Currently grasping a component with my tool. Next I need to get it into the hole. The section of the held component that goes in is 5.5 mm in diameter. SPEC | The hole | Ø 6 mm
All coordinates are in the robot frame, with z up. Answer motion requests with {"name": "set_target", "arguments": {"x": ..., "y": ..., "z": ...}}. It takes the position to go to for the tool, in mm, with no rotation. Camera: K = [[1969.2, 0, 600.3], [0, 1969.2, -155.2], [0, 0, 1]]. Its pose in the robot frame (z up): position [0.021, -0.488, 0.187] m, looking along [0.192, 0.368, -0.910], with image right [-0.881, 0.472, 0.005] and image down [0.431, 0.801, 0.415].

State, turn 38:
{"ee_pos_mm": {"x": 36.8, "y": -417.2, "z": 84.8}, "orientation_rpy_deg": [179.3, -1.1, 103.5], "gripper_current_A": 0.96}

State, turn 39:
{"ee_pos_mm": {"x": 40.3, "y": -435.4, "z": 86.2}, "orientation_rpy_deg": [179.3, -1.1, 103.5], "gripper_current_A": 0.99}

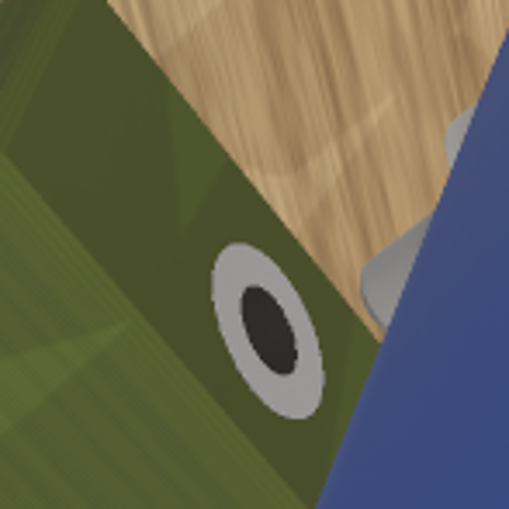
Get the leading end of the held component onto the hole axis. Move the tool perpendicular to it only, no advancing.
{"name": "set_target", "arguments": {"x": 40.3, "y": -436.3, "z": 84.1}}
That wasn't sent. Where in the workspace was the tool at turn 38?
{"x": 36.8, "y": -417.2, "z": 84.8}
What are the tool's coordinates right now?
{"x": 40.3, "y": -435.4, "z": 86.2}
